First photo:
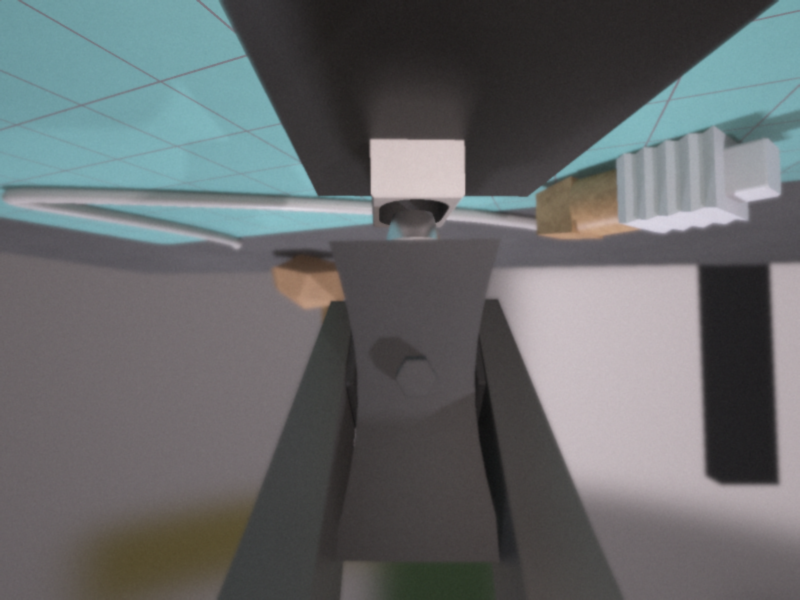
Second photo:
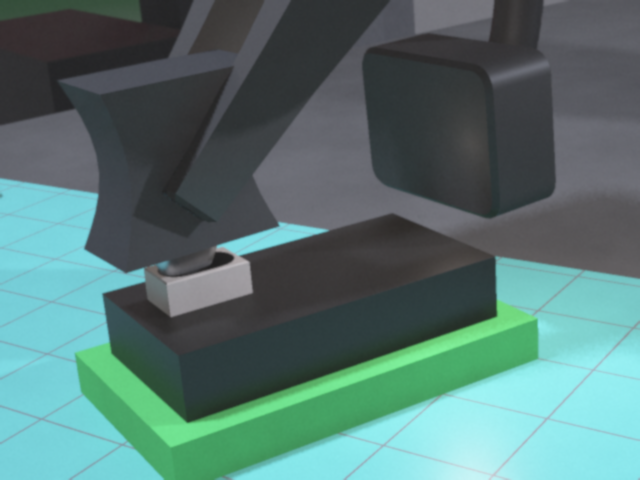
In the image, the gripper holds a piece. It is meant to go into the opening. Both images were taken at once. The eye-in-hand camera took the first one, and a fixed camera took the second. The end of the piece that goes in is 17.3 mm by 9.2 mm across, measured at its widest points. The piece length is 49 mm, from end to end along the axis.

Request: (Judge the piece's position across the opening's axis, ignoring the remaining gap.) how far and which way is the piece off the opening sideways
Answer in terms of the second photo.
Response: 2 mm left
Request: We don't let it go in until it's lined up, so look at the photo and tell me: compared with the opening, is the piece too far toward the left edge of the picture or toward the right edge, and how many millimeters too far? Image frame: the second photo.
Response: Toward the left edge, 2 mm
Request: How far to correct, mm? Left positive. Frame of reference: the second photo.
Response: -2 mm
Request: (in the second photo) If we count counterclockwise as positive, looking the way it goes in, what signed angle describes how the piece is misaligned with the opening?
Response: 5°
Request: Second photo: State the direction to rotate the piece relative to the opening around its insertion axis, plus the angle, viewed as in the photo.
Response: clockwise, 5°
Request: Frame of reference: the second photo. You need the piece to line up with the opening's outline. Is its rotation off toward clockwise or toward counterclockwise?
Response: It's off toward counterclockwise.
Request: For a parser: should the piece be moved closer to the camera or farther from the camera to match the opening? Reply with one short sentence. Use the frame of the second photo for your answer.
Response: It should be moved farther from the camera.
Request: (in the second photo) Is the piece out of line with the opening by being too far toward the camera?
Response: Yes
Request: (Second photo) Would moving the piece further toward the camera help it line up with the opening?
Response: No
